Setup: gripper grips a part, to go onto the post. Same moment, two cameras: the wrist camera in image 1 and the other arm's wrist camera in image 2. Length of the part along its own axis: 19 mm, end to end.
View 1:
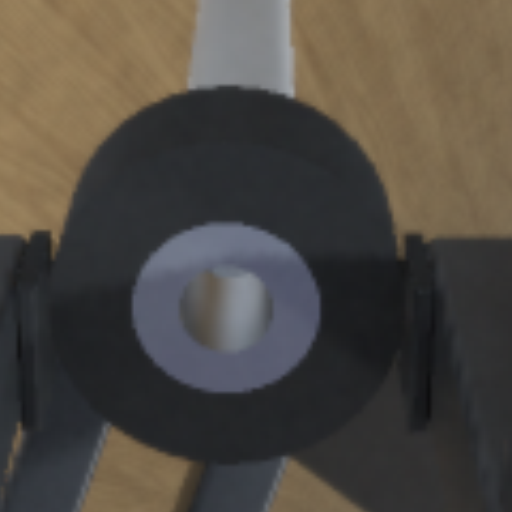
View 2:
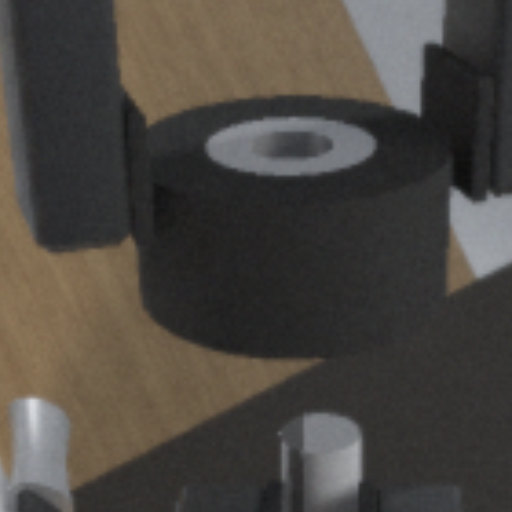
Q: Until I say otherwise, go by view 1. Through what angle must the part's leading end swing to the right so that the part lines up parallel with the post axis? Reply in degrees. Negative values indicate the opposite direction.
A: -0.3
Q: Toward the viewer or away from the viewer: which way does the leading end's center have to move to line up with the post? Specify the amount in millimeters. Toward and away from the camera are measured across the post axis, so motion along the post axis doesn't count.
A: away, 9.0 mm
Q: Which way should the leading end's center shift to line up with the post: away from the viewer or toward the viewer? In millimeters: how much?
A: away, 9.0 mm
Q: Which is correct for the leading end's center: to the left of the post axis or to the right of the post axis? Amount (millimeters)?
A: left, 0.5 mm
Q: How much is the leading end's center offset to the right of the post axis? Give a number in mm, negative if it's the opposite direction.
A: -0.5
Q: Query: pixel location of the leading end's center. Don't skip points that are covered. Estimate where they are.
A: [230, 238]
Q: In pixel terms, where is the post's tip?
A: [233, 258]
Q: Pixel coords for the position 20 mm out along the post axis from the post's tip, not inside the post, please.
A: [230, 330]
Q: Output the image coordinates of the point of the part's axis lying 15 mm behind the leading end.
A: [227, 295]
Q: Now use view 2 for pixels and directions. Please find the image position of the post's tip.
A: [320, 433]
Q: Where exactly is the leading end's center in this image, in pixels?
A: [294, 292]
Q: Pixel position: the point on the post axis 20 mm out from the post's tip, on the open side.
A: [318, 281]
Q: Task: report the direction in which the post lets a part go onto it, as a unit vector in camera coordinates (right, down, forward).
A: [0.00, 0.86, 0.51]
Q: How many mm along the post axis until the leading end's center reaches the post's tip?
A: 14.8 mm
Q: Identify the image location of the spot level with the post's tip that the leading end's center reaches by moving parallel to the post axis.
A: [296, 399]
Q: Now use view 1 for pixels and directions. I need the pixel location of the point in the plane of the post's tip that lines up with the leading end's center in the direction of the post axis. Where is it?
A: [232, 190]
